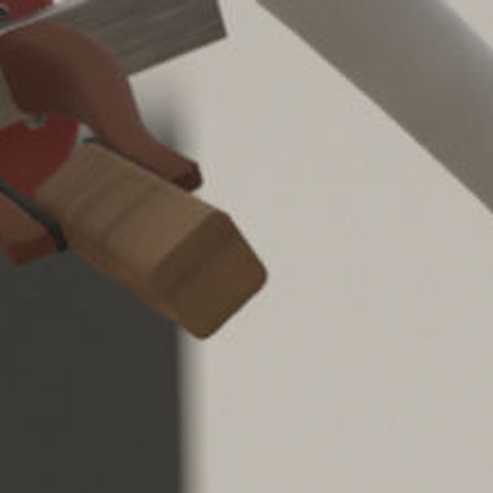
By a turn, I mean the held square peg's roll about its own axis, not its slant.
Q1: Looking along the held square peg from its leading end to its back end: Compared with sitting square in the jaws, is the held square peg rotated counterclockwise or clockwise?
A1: counterclockwise

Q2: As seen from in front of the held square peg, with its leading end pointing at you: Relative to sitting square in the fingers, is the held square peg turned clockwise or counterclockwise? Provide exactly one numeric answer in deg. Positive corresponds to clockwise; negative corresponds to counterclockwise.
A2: -18.7
